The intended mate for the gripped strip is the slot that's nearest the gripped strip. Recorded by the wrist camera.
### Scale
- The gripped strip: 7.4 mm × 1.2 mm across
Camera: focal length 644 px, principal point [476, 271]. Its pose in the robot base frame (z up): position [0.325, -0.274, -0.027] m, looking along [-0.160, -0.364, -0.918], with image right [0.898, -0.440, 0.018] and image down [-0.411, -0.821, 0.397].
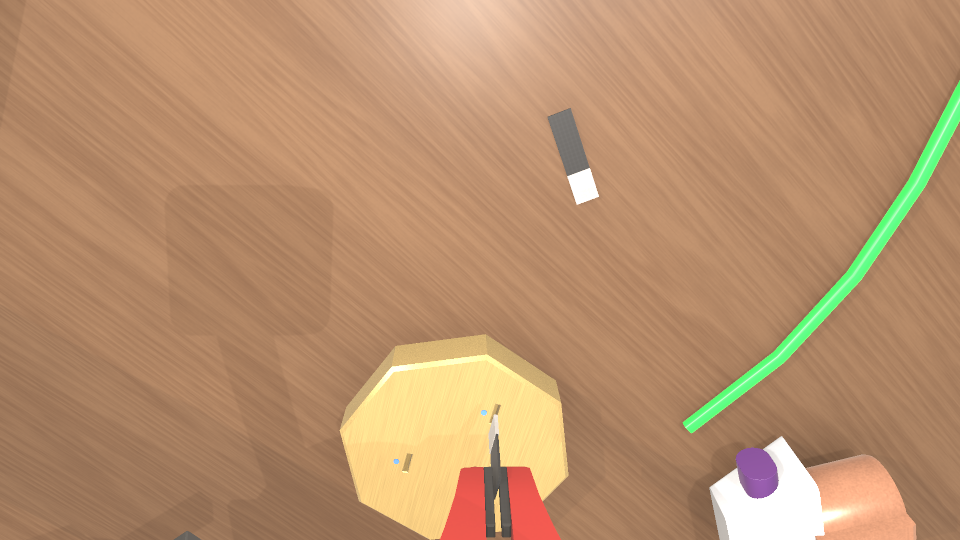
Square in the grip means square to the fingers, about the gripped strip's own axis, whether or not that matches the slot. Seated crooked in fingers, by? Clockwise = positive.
+13°

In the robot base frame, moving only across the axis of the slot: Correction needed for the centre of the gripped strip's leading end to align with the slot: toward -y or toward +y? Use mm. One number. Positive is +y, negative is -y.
-9

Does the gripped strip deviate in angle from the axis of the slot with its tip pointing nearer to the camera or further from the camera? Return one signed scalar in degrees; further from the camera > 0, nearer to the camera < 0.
2

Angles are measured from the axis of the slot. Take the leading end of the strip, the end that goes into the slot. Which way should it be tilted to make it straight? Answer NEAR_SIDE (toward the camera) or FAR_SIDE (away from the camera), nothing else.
NEAR_SIDE

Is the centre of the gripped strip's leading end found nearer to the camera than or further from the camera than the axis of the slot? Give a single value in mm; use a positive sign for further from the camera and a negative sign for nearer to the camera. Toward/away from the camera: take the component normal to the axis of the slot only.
-9

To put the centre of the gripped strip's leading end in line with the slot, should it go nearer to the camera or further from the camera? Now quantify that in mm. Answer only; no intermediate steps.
Further, 9 mm

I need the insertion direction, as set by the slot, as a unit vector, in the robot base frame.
[0.00, 0.00, -1.00]

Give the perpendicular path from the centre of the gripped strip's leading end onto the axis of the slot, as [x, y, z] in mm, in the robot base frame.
[-2.7, -9.1, 0.0]

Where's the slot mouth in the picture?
[495, 414]

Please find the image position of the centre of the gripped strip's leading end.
[493, 424]

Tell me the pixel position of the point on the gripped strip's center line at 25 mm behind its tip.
[496, 477]

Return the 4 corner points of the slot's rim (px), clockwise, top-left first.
[495, 404], [500, 405], [494, 424], [489, 423]

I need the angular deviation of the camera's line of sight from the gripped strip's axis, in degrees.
35°

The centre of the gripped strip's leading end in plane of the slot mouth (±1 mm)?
No

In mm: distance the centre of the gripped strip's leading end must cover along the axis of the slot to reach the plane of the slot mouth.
18 mm

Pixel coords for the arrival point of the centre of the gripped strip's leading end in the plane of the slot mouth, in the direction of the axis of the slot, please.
[490, 391]

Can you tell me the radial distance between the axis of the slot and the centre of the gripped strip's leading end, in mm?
9 mm
